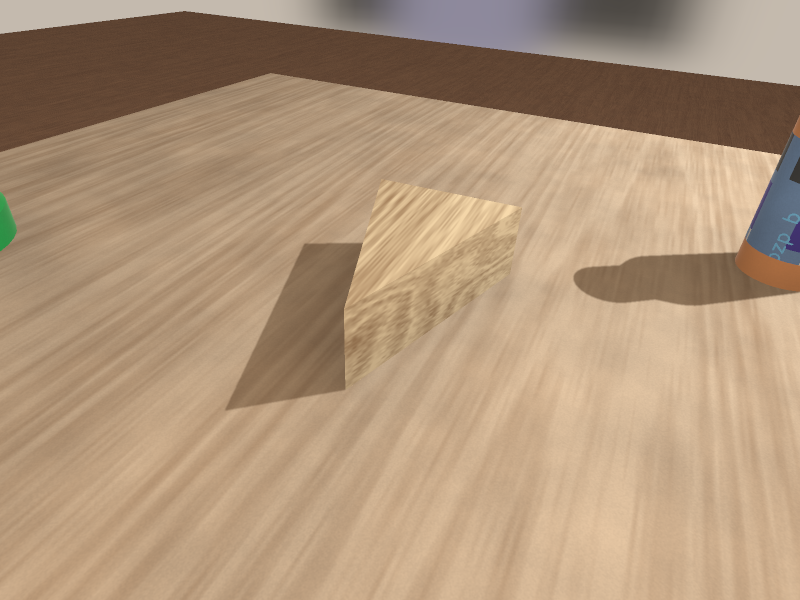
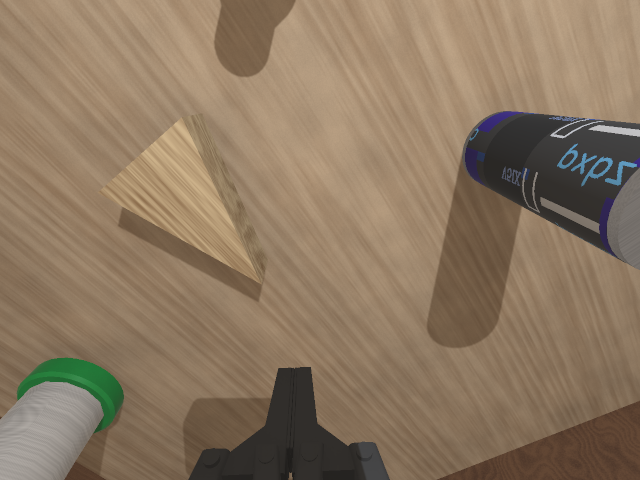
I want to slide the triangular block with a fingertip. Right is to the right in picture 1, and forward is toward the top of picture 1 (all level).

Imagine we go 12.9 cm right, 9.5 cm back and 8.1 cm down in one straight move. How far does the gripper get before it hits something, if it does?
About 11.7 cm
